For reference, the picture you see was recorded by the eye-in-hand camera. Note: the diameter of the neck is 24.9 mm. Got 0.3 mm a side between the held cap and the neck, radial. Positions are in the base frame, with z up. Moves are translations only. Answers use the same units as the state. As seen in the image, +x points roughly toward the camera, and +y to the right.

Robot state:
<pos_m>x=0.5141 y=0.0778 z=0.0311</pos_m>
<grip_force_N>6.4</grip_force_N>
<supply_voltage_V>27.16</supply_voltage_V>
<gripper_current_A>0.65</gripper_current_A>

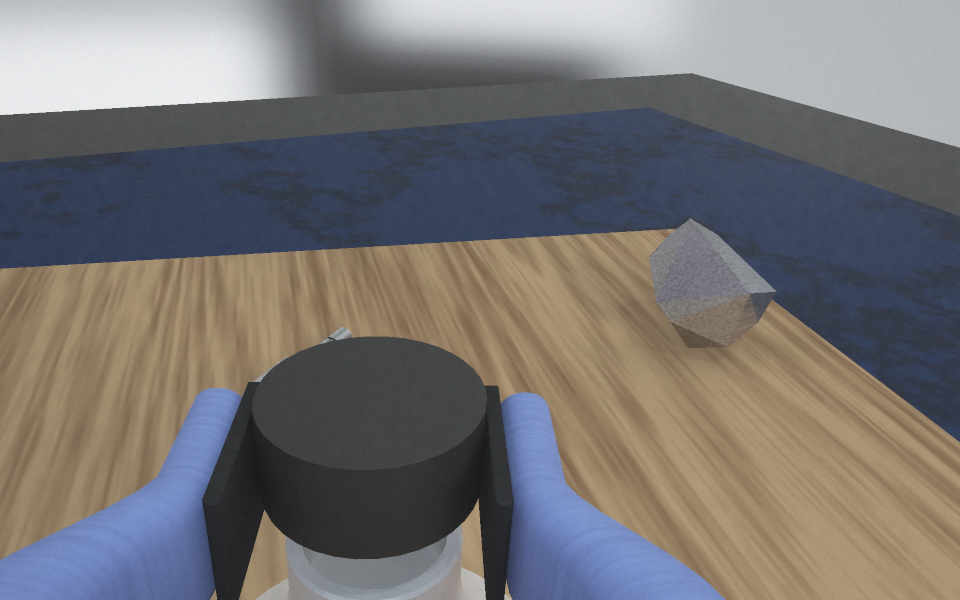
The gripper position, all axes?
x=0.5141 y=0.0778 z=0.0311

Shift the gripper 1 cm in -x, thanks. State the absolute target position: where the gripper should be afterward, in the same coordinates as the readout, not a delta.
x=0.5041 y=0.0778 z=0.0311

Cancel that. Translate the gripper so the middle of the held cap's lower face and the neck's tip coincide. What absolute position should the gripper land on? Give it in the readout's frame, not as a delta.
x=0.5139 y=0.0780 z=0.0212
